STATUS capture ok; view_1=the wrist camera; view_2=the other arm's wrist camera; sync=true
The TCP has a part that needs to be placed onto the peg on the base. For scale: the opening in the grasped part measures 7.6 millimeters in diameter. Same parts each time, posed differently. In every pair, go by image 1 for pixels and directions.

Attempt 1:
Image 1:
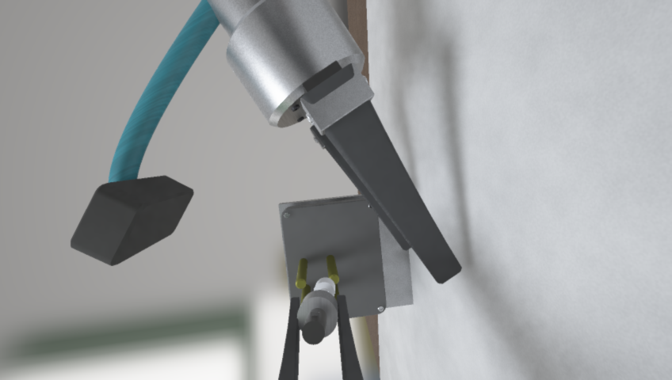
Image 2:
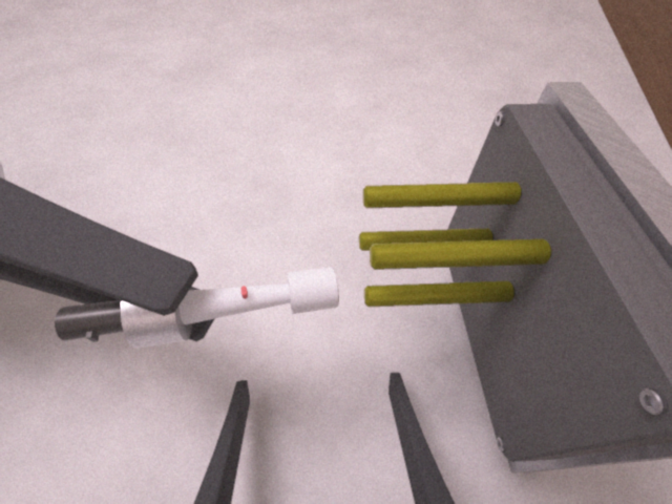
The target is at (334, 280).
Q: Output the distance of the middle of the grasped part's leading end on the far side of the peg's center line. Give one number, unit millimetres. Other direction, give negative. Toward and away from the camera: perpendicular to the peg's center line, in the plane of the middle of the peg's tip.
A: 0.1
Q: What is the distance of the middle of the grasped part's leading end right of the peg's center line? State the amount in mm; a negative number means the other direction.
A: -6.3
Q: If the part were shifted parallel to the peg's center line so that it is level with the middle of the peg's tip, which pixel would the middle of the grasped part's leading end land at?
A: (324, 281)
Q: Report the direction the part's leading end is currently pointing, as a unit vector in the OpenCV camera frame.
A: [0.03, 0.08, 1.00]

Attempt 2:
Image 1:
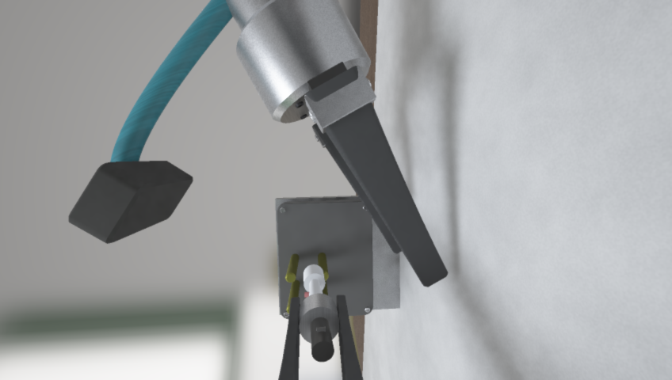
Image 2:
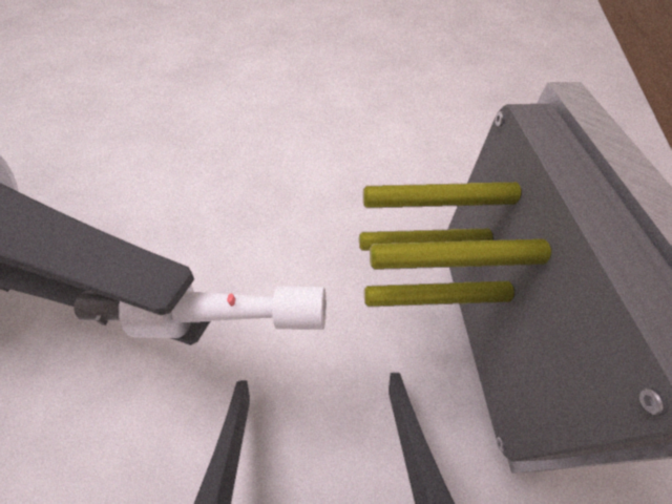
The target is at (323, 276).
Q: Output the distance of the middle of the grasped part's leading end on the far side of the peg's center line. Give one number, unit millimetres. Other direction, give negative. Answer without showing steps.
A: -7.0
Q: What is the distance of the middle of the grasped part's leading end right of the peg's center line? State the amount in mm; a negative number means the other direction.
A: -6.7
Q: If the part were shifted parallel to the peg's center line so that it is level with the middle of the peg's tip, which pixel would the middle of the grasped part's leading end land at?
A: (313, 267)
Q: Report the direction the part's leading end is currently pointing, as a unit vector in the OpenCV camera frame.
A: [-0.13, -0.14, 0.98]

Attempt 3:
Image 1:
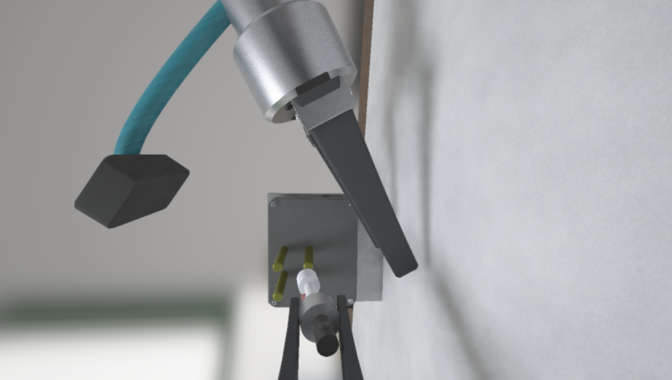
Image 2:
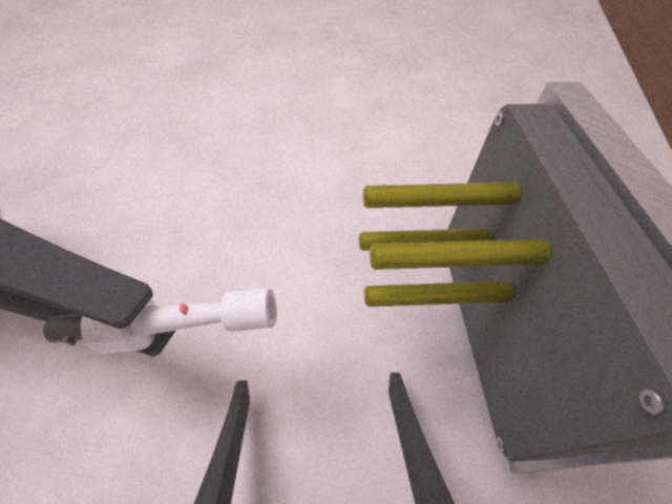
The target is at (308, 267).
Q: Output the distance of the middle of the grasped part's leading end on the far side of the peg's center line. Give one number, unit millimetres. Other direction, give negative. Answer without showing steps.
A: -3.0
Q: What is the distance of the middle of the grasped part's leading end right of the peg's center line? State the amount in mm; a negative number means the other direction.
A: -0.6
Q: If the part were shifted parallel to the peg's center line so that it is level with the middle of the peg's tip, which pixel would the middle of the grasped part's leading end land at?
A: (307, 263)
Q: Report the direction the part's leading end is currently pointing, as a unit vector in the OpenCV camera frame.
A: [-0.21, -0.07, 0.98]

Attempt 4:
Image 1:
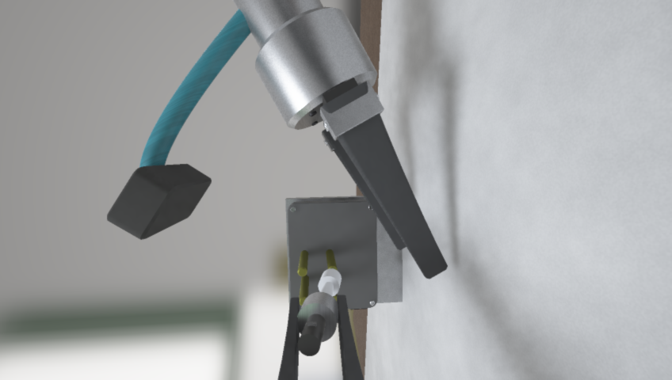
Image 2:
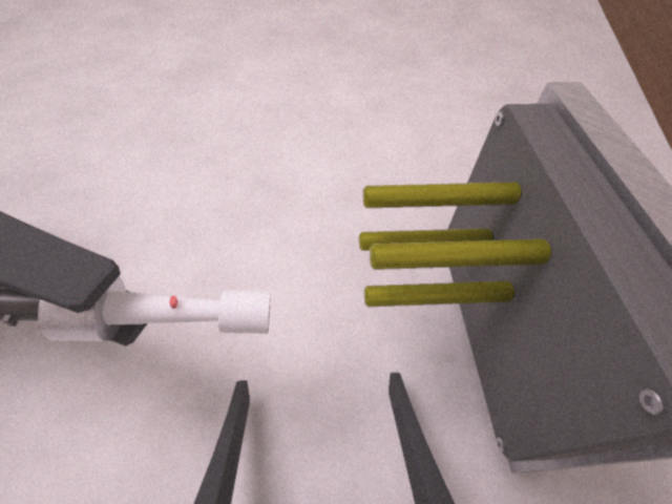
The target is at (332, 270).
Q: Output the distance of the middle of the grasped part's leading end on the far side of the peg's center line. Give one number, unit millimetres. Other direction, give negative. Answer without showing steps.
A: -6.1
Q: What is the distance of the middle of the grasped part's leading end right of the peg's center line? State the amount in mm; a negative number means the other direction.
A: -1.7
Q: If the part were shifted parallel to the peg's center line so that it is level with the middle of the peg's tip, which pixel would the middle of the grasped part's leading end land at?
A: (329, 263)
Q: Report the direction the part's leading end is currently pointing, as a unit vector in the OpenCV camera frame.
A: [0.11, -0.06, 0.99]

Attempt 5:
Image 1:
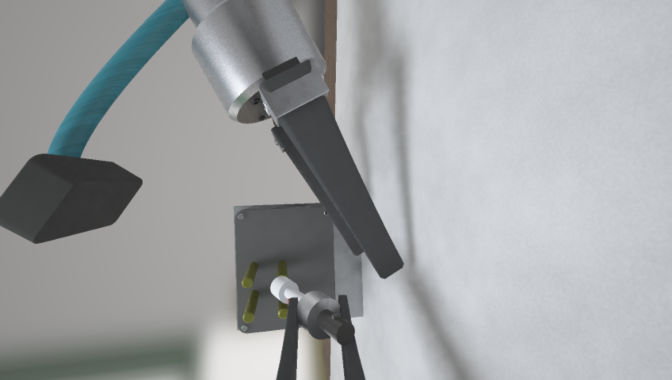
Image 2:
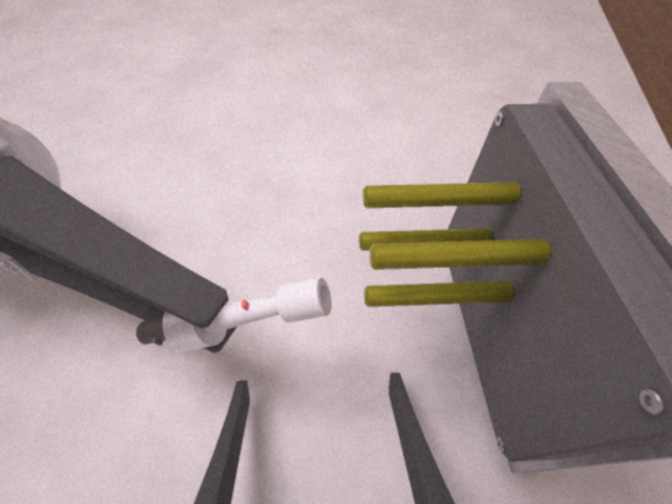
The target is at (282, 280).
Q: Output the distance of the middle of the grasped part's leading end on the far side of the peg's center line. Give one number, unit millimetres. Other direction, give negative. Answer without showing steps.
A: 0.0
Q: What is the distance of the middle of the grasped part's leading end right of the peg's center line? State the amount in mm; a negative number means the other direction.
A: -1.4
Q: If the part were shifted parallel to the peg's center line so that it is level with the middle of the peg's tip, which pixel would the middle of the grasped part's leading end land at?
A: (280, 280)
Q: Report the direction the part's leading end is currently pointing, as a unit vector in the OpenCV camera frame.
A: [-0.52, 0.01, 0.85]

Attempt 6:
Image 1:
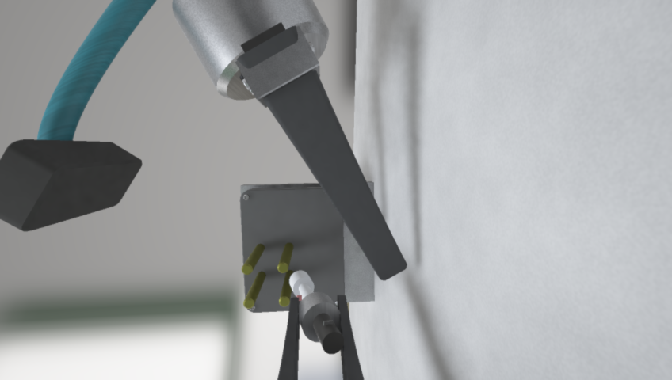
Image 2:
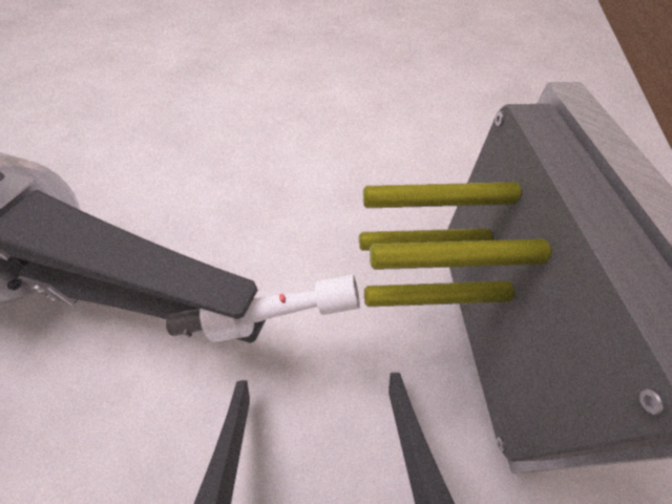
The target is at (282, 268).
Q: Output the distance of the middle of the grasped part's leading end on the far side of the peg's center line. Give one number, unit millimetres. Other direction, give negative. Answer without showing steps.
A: 5.1
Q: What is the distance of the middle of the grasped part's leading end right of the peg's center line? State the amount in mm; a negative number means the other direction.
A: 11.7
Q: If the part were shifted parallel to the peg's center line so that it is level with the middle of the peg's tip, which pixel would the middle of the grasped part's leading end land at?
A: (299, 279)
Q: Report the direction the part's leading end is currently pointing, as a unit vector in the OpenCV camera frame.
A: [-0.30, -0.05, 0.95]
